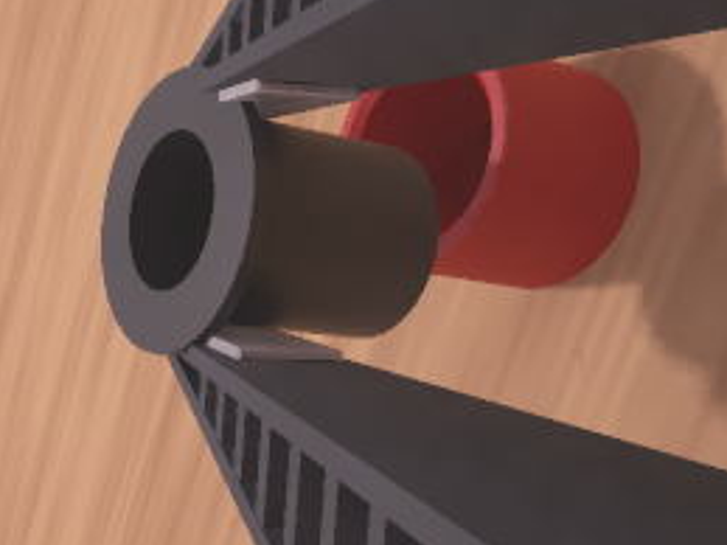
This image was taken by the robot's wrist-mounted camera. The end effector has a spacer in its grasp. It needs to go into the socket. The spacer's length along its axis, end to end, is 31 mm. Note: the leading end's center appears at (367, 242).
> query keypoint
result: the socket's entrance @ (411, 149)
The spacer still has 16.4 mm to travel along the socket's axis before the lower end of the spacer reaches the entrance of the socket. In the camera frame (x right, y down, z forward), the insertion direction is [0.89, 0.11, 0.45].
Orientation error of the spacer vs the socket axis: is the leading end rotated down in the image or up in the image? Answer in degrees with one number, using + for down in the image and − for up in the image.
0
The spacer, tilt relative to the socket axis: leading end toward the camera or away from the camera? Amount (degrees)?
0°
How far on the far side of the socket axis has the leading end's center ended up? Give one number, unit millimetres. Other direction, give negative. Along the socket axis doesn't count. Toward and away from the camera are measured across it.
-14.3
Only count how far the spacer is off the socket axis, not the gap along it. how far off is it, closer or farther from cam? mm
closer, 14.3 mm
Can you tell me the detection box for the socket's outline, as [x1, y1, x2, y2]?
[348, 55, 484, 242]
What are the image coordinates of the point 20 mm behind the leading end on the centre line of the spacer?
(244, 222)
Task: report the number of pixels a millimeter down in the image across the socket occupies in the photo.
6.8
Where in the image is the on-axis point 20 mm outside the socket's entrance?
(305, 126)
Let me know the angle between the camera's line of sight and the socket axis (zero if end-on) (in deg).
49
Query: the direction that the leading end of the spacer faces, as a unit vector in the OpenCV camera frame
[0.89, 0.10, 0.44]
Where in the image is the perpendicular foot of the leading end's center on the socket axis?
(325, 130)
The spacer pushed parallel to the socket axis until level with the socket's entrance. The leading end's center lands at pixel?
(457, 257)
